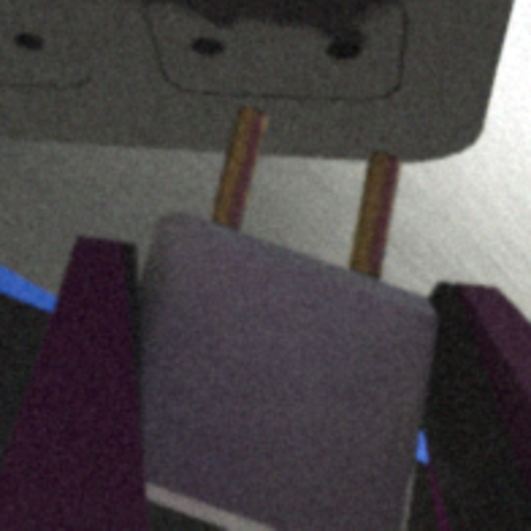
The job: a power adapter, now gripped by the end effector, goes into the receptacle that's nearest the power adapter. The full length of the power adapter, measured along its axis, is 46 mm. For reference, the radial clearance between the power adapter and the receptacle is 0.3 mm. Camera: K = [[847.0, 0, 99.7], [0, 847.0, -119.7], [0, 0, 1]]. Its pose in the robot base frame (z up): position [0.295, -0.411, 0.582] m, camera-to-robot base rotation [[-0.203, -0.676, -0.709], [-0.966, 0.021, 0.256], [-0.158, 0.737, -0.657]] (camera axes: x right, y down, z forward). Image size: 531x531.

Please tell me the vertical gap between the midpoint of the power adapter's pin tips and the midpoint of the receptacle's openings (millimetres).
9.4

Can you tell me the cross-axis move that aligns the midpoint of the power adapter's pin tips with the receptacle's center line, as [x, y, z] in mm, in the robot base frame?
[5.8, 6.0, 0.0]

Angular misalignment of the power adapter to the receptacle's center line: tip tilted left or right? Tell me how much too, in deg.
12.4 degrees right

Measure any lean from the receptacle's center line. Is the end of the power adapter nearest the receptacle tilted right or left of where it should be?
right

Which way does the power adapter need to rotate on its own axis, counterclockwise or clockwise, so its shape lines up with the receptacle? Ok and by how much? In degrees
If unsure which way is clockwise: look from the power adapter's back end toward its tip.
20.9 degrees counterclockwise

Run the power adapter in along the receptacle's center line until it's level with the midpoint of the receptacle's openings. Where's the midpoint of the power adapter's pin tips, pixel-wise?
[319, 71]

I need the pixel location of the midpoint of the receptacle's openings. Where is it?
[274, 48]

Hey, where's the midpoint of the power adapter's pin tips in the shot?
[319, 132]

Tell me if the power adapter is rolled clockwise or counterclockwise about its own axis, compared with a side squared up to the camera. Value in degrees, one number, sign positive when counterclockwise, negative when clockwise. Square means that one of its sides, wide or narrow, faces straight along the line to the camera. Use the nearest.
-16.1

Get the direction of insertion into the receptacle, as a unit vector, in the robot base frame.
[0.00, 0.00, -1.00]

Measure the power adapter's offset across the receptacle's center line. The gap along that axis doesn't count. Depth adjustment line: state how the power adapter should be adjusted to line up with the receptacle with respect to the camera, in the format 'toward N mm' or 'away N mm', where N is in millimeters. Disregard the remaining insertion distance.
toward 5.5 mm

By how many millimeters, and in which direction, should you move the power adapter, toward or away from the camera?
5.5 mm toward the camera

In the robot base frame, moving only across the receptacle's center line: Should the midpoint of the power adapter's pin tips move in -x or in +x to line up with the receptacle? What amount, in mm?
5.8 mm +x

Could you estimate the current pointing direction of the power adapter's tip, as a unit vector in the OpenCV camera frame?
[0.31, -0.88, 0.36]

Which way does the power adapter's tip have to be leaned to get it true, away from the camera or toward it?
Away

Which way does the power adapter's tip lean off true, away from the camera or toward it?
Toward

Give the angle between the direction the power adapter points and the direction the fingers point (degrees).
39.2
